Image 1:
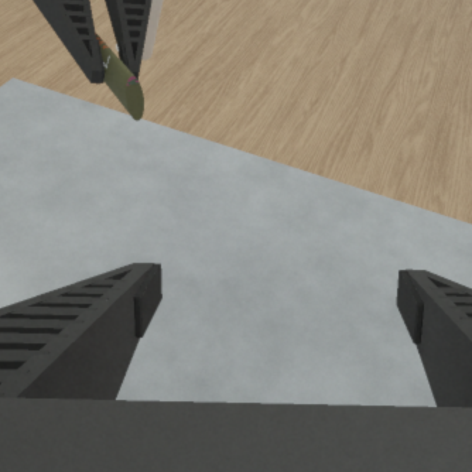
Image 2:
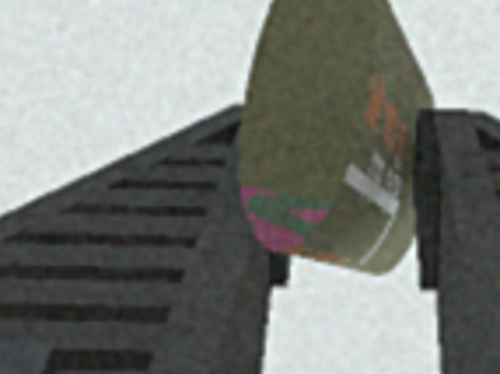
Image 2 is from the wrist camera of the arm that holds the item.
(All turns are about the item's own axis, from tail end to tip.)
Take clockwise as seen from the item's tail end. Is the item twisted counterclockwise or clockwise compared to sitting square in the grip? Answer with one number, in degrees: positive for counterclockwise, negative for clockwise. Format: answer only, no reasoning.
-10
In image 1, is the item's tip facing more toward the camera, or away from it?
Toward
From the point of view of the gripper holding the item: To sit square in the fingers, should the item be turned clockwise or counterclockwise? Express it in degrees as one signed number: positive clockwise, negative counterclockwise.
-10
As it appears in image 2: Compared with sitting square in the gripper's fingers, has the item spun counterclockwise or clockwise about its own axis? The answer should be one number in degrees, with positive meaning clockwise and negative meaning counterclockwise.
10
